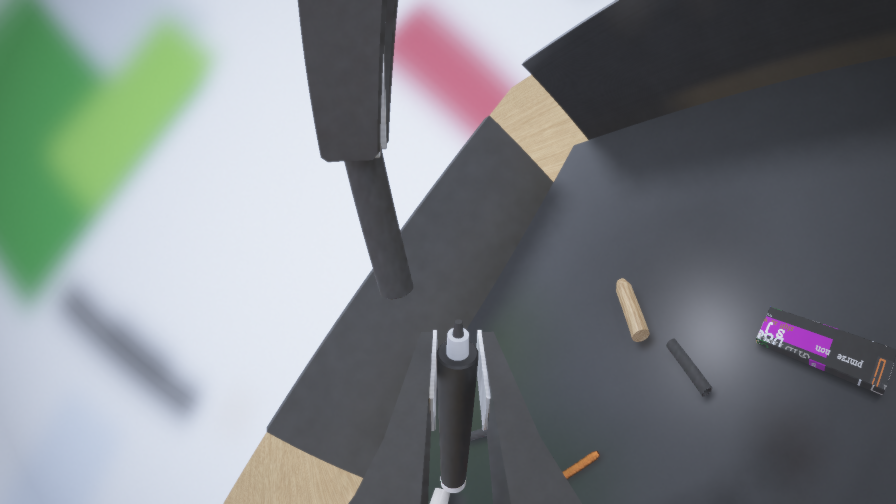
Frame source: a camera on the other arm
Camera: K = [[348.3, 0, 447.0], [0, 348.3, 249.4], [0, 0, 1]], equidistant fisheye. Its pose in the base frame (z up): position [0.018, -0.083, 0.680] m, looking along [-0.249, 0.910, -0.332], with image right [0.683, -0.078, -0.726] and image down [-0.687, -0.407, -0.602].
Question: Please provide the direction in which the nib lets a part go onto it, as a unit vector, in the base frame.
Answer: [-0.72, 0.11, -0.69]

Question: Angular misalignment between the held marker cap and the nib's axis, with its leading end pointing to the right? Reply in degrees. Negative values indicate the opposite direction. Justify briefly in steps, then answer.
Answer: Leading end at [397, 290]
30 mm back along its center line: [371, 189]
If it were straight, that would be at [388, 191]
The difference has a component of 18.8 px to the left
At about 3.97 px/mm, that's 18.8 / 3.97 = 4.7 mm
Its rear end leans asin(4.7 / 30) = 9° that way, so its leading end points to the right
=> +9

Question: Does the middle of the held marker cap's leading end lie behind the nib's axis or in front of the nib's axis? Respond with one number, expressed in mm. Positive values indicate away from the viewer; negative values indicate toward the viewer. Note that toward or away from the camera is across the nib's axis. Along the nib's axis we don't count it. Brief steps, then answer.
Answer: Leading end at [397, 290], nib at [458, 321]
Gap along the axis ≈ 5.1 mm
Pushed straight on, it lands at [398, 303]
Its miss has a component of 20.3 px away from the viewer
Scale that way ≈ 2.28 px/mm
Offset = 20.3 / 2.28 = 8.9 mm
=> +8.9

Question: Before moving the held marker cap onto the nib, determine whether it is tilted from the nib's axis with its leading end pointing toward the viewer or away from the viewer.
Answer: Toward

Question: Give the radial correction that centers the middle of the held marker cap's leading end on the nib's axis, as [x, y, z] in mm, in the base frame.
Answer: [10.9, -8.9, -12.8]

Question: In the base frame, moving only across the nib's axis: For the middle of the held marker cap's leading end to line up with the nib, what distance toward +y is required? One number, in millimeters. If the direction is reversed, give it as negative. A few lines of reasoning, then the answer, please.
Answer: Move to the right ≈ 16.8 mm, along [0.69, 0.00, -0.72]
Move away from the viewer ≈ -8.9 mm, along [0.08, 0.99, 0.07]
y: 16.8 × 0.0 + -8.9 × 0.99 = -8.8 mm
=> -8.8
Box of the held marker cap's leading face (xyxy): [380, 281, 413, 299]
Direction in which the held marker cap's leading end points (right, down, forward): [0.17, 0.89, 0.42]
